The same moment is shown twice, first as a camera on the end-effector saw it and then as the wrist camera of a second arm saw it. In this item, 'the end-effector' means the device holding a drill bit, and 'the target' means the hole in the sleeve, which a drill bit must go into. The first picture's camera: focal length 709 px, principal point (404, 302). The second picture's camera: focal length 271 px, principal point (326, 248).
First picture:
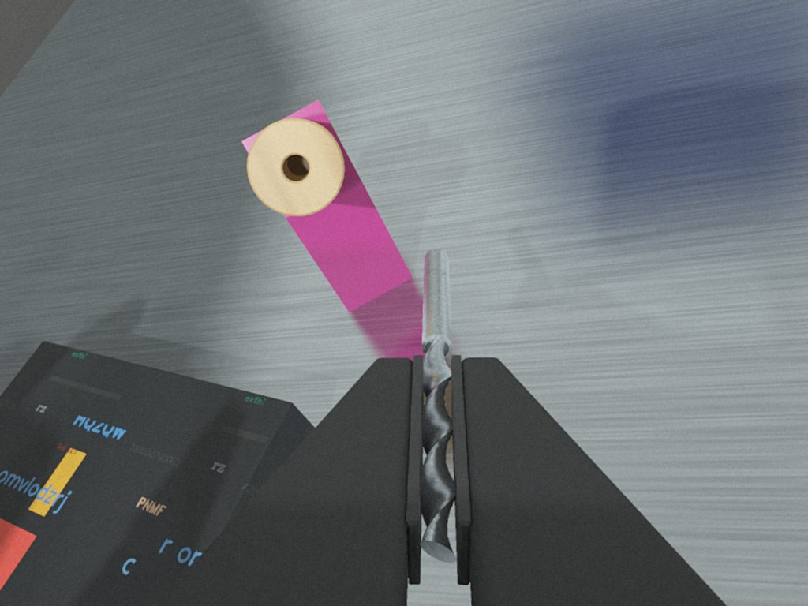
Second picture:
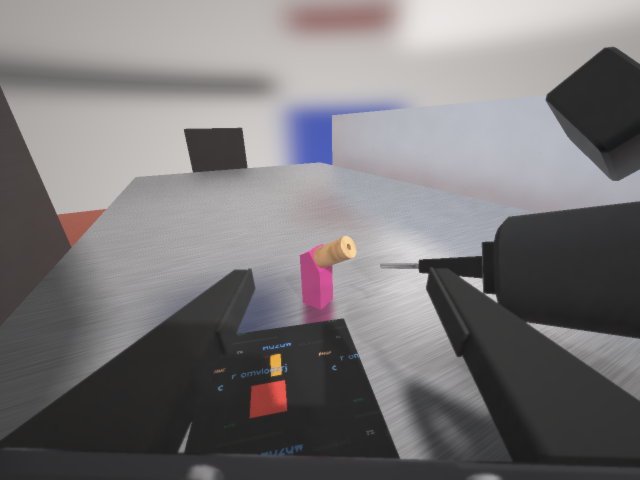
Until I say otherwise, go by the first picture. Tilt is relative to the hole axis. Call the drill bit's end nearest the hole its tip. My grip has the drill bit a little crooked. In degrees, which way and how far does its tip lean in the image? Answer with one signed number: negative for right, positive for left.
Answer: -8°
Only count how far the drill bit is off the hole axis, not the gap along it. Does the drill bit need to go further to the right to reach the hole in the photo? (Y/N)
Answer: N
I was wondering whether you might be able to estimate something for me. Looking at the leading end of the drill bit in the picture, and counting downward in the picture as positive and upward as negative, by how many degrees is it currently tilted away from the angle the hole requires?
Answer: -15°
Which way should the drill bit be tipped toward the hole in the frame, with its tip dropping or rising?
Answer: dropping
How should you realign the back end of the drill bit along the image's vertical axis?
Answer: Tilt it up
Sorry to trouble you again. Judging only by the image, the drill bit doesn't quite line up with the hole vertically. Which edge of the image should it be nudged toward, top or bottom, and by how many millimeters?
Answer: Top, 16 mm
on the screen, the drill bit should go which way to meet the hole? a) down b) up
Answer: b
